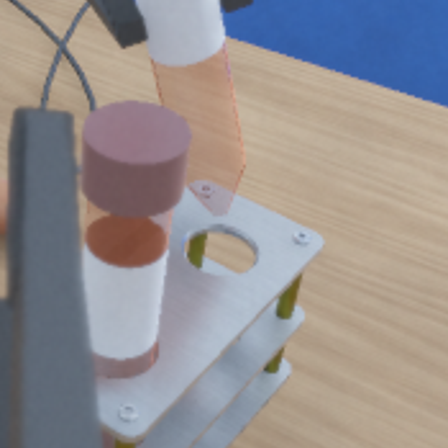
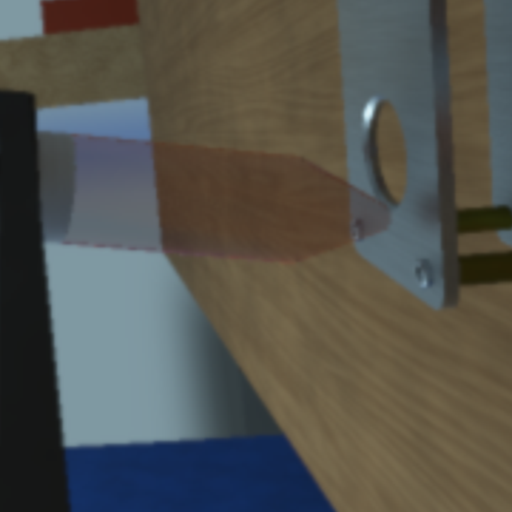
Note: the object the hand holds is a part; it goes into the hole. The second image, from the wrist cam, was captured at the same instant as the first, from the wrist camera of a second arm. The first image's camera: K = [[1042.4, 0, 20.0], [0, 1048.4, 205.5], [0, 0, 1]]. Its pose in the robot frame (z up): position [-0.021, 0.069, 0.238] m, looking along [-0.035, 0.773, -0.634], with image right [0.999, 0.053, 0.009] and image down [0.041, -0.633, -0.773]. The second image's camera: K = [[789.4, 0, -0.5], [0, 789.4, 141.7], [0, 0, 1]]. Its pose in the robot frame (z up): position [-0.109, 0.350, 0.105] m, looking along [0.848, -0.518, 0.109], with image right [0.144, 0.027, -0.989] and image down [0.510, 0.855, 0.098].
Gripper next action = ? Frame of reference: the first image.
Tilt the part's tail end 14.9° to the right and 6.6° further from the camera, pivoting on its tip. Move the part 2 mm to the right and 12 mm nearer to the camera. Then guide it straight in.
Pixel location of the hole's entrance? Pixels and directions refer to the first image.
(220, 249)
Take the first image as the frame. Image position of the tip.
(219, 210)
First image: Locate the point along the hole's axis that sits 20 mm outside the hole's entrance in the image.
(230, 190)
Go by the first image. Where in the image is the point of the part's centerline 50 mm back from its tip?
(190, 63)
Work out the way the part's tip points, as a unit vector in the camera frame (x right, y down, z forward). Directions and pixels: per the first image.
[0.27, 0.72, 0.64]
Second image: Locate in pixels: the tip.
(383, 217)
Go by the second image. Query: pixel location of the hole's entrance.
(383, 152)
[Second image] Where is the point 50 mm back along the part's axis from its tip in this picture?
(100, 191)
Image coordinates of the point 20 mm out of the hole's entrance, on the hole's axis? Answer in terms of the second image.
(269, 163)
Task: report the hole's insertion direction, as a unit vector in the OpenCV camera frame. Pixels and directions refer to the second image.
[0.99, -0.10, -0.11]
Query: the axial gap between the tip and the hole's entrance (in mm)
3 mm
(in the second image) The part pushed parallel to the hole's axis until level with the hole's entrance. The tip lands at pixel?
(402, 215)
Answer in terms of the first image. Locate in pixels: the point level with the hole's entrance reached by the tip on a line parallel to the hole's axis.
(218, 219)
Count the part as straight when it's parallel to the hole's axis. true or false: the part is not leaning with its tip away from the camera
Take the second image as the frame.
false
